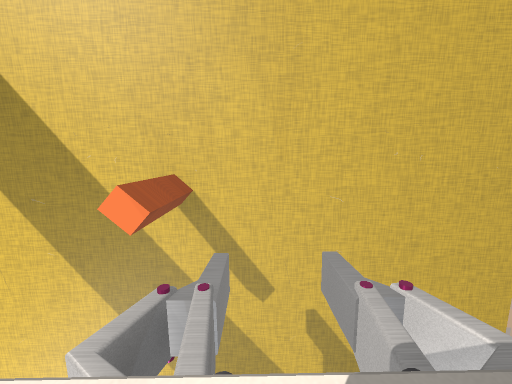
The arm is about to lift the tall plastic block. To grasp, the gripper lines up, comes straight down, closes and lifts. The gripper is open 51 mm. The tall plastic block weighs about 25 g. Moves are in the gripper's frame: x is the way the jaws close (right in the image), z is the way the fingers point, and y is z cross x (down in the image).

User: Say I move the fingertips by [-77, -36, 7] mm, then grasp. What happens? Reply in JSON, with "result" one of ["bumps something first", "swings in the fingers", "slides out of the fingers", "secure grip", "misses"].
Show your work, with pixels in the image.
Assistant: Open fingertips: [89, 208] and [181, 207]
Their height above the table: 70 mm
Way in: clear.
The fingers overlap it by 11 mm from their tips.
Width at the pads: 26 mm
Once gripped, the pads press on it head-on.
Weight: about 25 g
Center of mass: [157, 197], 0 mm horizontally from the middle of where it's gripped
The pads can hold that.
Answer: {"result": "secure grip"}
